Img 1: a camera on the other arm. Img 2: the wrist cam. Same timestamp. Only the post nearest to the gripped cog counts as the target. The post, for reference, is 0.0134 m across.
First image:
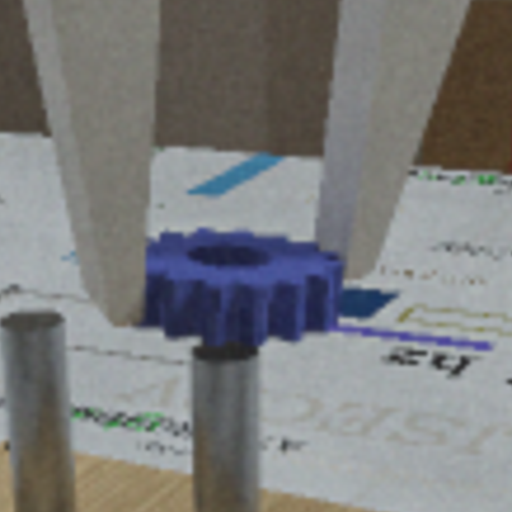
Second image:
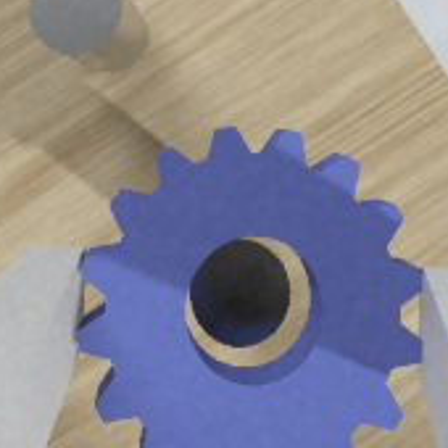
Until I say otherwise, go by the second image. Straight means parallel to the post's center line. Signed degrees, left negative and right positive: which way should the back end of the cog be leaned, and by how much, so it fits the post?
-4°
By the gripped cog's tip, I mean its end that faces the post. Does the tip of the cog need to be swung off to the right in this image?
Yes.
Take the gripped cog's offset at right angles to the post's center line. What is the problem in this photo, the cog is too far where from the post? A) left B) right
B
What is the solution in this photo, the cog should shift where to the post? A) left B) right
A
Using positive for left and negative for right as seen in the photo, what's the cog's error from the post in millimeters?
-0.8 mm
